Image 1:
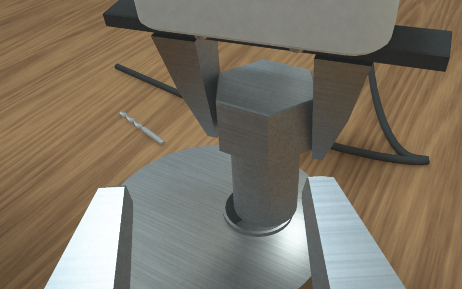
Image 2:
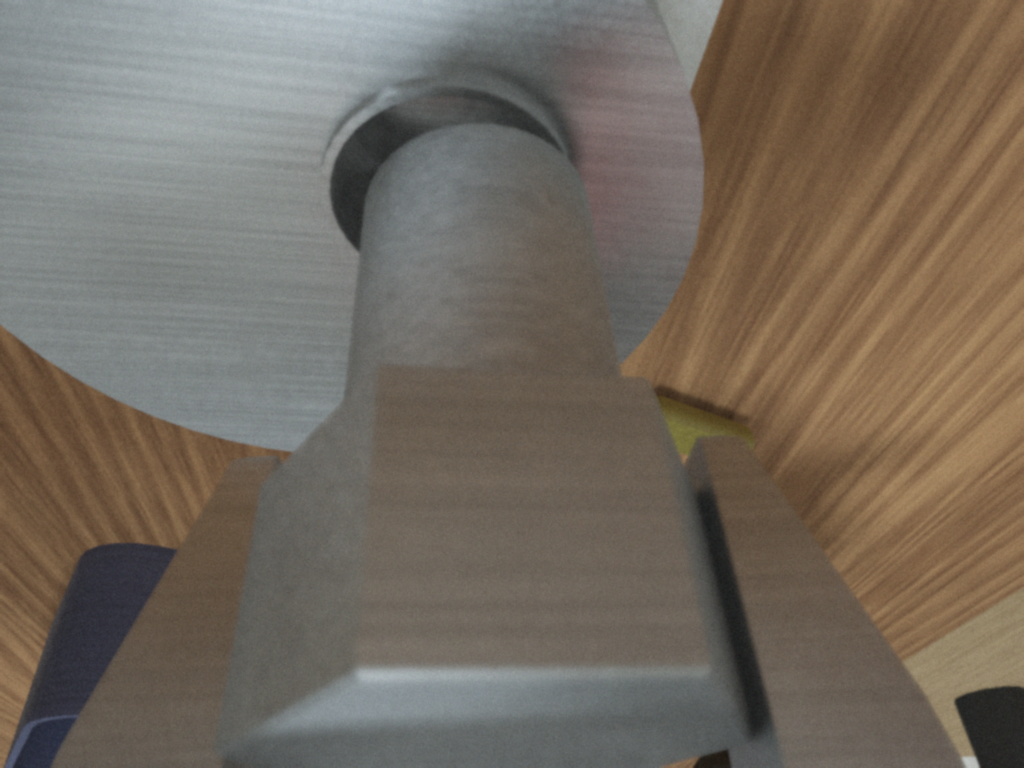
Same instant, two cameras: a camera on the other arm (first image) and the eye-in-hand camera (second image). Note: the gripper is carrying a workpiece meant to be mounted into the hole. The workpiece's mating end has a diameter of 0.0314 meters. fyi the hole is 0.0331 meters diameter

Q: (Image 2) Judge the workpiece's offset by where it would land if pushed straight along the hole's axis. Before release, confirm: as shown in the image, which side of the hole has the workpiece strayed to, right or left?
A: Right
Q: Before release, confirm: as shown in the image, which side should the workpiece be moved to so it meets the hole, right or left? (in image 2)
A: Left
